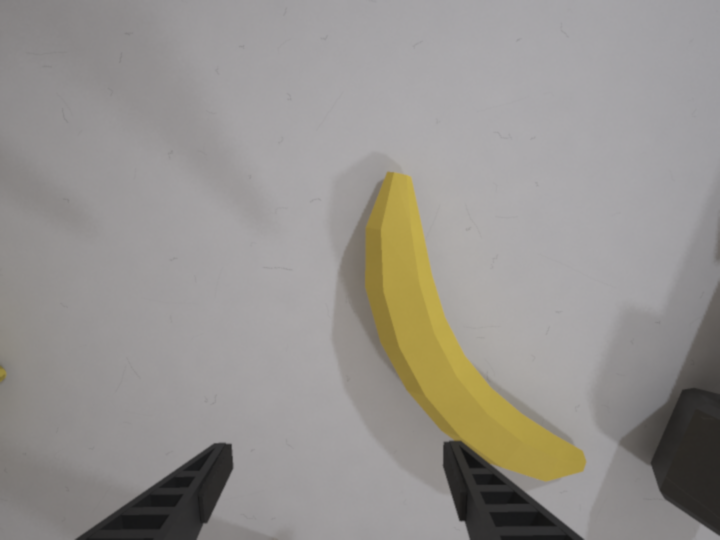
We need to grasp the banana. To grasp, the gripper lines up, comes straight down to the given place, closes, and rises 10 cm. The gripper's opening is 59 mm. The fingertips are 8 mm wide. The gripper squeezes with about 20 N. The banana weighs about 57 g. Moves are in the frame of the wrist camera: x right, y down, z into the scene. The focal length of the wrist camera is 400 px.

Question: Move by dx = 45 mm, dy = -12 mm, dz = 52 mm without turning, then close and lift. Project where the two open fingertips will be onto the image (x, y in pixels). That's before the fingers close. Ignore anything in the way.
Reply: [382, 366] and [525, 364]

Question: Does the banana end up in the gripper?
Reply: Yes.

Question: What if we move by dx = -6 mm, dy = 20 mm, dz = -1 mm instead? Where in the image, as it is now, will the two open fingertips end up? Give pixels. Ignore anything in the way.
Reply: [209, 527] and [421, 526]

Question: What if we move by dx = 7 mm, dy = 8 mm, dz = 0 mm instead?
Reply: [256, 484] and [466, 482]

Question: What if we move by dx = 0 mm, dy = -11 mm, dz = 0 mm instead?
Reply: [233, 415] and [442, 413]

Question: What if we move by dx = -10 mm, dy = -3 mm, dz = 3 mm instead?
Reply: [202, 438] and [406, 436]
